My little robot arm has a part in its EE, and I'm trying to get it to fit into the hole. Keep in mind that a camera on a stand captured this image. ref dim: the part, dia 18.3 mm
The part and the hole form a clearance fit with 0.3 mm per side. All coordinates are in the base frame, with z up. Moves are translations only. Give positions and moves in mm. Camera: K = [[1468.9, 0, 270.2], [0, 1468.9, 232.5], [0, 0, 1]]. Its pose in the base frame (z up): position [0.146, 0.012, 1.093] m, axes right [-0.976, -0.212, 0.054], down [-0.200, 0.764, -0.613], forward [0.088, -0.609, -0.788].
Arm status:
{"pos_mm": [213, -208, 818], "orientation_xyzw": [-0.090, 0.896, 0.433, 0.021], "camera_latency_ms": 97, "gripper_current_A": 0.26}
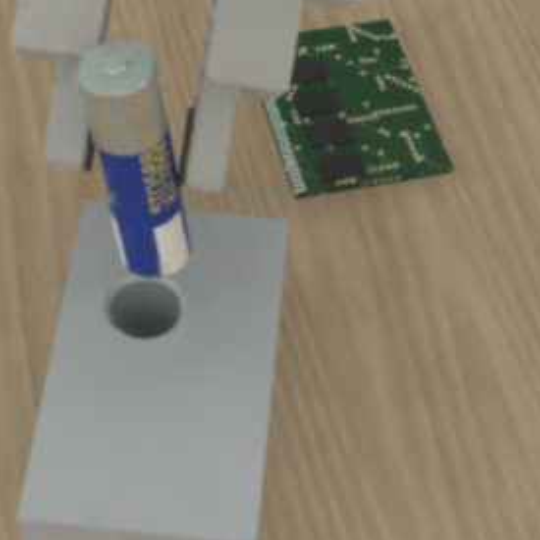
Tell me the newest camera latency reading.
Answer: 97 ms

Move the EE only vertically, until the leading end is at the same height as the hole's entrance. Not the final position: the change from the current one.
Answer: [0, 0, -16]
